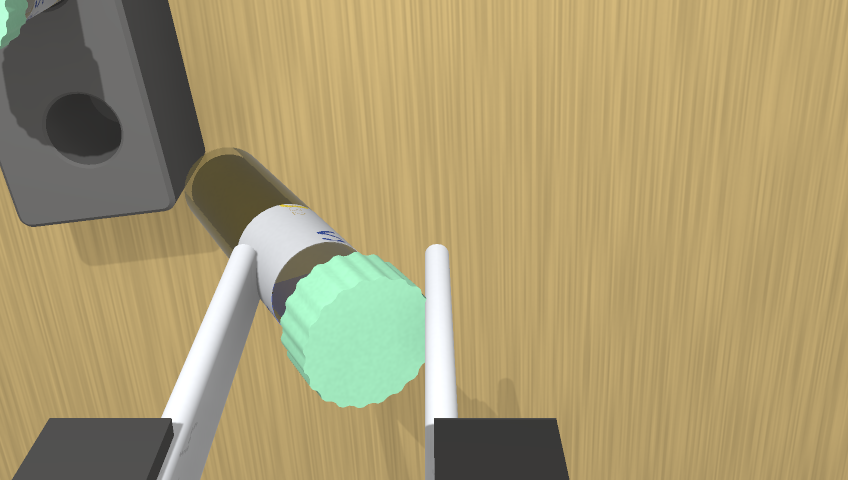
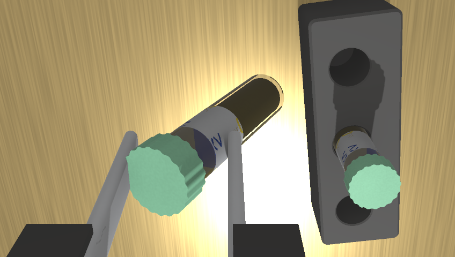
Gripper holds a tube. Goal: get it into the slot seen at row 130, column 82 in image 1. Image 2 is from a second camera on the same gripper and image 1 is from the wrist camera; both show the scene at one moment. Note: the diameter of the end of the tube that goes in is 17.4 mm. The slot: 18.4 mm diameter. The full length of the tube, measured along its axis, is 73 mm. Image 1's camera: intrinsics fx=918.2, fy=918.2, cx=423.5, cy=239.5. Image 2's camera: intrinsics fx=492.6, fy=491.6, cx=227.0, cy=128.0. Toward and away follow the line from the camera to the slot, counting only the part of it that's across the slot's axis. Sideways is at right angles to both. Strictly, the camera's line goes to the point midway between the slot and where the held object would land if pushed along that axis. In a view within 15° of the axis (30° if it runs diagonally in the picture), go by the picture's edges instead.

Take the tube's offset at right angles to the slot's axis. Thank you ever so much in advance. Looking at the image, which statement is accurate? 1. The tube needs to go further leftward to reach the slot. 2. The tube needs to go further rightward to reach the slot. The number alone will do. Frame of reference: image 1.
1
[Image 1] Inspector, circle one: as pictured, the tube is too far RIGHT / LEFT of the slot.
Right
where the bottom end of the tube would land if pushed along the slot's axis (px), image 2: [259, 67]
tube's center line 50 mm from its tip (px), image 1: [312, 280]
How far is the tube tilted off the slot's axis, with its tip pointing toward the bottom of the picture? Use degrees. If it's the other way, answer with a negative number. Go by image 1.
1.3
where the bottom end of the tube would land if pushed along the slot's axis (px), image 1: [251, 130]
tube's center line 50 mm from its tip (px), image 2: [198, 147]
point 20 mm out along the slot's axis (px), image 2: [360, 82]
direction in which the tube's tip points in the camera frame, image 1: [-0.47, -0.37, 0.80]
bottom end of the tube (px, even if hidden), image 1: [224, 185]
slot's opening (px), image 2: [350, 67]
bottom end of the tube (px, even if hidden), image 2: [264, 94]
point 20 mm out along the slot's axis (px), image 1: [53, 160]
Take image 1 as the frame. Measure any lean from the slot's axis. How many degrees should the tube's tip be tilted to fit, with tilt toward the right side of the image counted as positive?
28.1°
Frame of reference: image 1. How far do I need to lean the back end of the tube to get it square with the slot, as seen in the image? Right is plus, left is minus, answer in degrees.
-28.1°
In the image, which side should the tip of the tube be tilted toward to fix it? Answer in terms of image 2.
Left
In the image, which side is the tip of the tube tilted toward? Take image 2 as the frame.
Right
